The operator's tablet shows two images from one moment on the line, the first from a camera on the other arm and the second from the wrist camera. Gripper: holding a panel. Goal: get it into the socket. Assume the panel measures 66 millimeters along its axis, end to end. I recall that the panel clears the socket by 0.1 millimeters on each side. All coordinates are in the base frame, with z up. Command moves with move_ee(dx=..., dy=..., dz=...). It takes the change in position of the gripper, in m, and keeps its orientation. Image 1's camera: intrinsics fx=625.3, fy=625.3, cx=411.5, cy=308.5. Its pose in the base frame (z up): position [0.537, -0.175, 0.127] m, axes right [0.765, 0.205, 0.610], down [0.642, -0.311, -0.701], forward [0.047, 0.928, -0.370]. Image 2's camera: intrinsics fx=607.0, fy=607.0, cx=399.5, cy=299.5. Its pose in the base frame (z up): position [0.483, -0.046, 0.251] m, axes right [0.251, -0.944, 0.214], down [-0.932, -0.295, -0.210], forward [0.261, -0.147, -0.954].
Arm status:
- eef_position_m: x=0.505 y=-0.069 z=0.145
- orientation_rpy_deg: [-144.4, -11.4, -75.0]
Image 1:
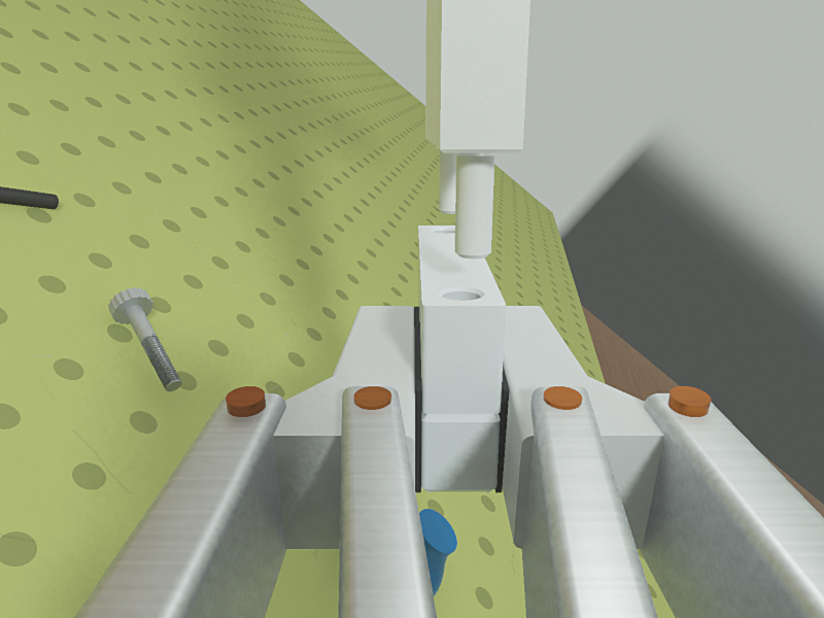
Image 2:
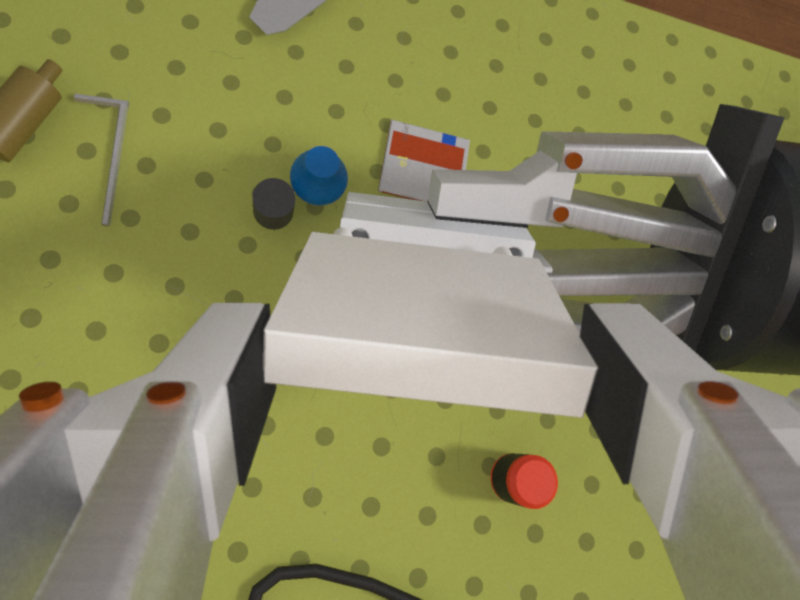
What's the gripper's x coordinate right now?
0.505
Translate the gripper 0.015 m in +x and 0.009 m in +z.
move_ee(dx=0.015, dy=0.000, dz=0.009)
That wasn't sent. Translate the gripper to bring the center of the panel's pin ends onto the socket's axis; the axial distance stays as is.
move_ee(dx=0.000, dy=-0.004, dz=0.000)
